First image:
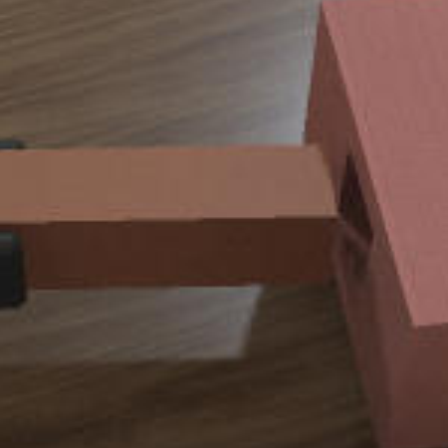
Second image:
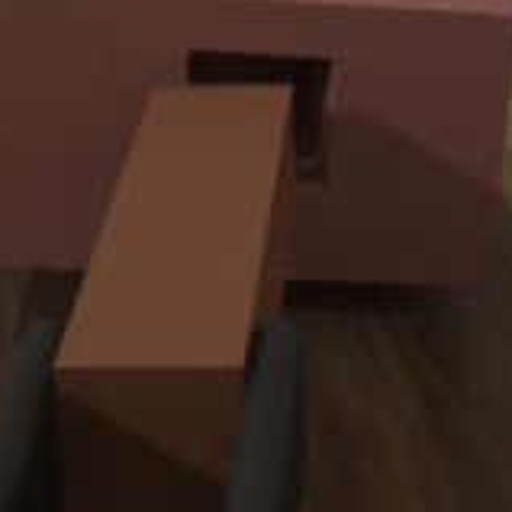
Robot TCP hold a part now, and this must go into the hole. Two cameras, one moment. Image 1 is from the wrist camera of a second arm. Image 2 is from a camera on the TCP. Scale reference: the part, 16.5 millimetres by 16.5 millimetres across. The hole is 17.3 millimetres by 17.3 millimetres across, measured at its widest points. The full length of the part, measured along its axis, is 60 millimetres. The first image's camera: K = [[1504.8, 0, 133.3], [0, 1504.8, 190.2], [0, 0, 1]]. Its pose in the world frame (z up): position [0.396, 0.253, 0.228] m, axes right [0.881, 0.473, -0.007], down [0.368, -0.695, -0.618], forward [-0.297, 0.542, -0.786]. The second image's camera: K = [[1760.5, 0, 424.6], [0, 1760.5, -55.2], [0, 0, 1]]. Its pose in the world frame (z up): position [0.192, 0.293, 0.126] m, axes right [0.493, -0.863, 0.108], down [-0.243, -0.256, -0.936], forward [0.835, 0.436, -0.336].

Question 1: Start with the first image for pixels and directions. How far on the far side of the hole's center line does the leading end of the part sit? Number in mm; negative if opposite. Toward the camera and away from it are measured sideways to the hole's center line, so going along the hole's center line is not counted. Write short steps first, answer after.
The first image: leading end at x=327, y=214, hole at x=354, y=222
The second image: leading end at x=225, y=147, hole at x=257, y=121
Let g be the gap along the axis, d the offset away from the first image's camera, and s the offset downward in the first image
s ≈ -1.8 mm
In the first image it looks 4.4 mm out along the axis: 0.98 g + 0.21 d = 4.4
In the second image it looks -3.9 mm across the axis (right is positive): -0.66 d + 0.75 s = -3.9
Solving: g = 3.7 mm, d = 3.9 mm
Final answer: 3.9
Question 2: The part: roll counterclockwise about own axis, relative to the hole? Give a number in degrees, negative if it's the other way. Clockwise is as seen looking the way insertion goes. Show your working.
Across its leading end, its midline runs from x=321, y=178 to x=332, y=250
Matched to the hole, that would run from x=321, y=175 to x=332, y=254
So it's rolled about 6° counterclockwise
Final answer: 6
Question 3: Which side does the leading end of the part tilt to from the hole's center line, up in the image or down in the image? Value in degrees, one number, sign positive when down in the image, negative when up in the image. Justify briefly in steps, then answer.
Leading end at x=327, y=214
50 mm back along its center line: x=25, y=220
If it were straight, that would be at x=26, y=245
The difference has a component of 25.6 px up in the image
At about 6.08 px/mm, that's 25.6 / 6.08 = 4.2 mm
Its tail end leans asin(4.2 / 50) = 5° that way, so its leading end points down in the image
Final answer: 5
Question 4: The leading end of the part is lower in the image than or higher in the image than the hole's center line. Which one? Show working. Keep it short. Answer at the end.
Leading end at x=327, y=214, hole at x=354, y=222
Gap along the axis ≈ 3.7 mm
Pushed straight in, it lands at x=348, y=211
Its miss has a component of 11.1 px up in the image
Scale that way ≈ 6.07 px/mm
Offset = 11.1 / 6.07 = 1.8 mm
Final answer: Higher
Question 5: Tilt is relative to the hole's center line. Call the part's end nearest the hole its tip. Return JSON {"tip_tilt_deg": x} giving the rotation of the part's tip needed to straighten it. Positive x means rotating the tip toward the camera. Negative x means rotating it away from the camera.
{"tip_tilt_deg": -3}
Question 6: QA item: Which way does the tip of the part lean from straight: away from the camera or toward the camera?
The tip leans 3° toward the camera.
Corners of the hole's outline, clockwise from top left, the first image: x=349, y=148, x=372, y=232, x=360, y=295, x=338, y=212
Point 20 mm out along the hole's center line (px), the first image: x=234, y=235
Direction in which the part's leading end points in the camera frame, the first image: [1.00, -0.02, 0.02]
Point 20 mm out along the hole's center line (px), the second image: x=259, y=199
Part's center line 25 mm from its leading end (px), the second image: x=200, y=249
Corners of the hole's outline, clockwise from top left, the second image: x=191, y=52, x=334, y=60, x=321, y=187, x=182, y=180
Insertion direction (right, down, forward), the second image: [-0.10, -0.35, 0.93]
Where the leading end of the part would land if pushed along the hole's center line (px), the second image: x=226, y=134
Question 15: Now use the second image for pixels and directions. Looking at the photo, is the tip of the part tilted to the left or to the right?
To the right.
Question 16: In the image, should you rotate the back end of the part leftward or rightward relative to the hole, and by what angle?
Rightward, 6°
